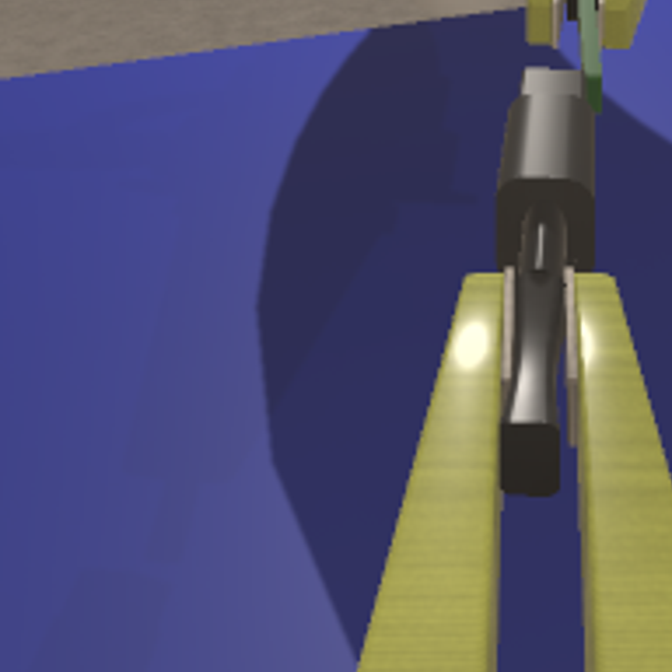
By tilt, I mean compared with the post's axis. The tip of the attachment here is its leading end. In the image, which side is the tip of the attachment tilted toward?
Right
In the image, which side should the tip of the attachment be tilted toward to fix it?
Left
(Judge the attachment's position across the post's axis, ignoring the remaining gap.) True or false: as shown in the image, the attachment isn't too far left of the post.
False
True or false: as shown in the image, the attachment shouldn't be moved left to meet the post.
True
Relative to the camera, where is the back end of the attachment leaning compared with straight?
Toward the camera
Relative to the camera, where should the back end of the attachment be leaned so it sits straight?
Away from the camera
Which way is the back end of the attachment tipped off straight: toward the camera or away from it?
The back end is tipped toward the camera.
